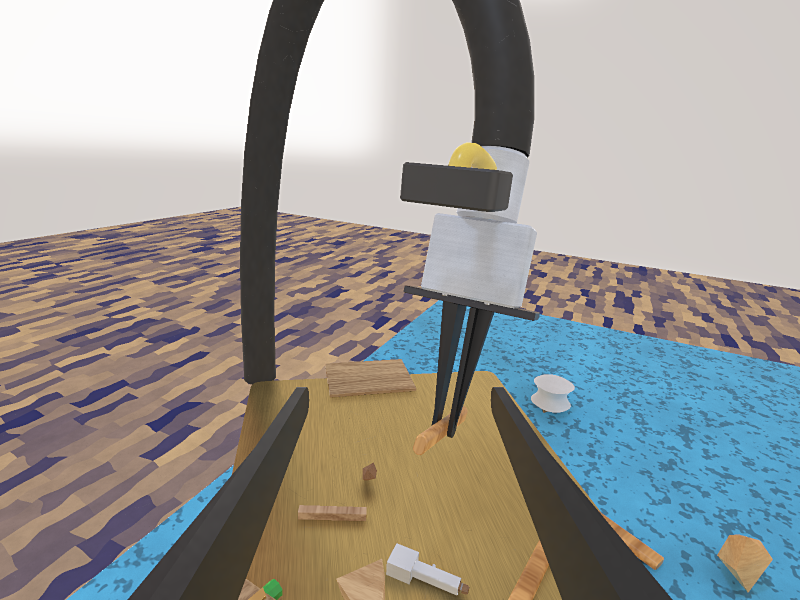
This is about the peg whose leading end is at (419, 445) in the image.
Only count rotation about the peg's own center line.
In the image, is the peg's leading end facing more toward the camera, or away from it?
toward
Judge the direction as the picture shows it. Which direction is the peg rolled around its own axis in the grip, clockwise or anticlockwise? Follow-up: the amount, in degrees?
clockwise, 8 degrees
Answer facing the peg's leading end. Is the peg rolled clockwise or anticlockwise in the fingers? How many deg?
clockwise, 8 degrees
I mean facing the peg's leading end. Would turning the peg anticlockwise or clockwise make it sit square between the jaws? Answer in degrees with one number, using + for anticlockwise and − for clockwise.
8
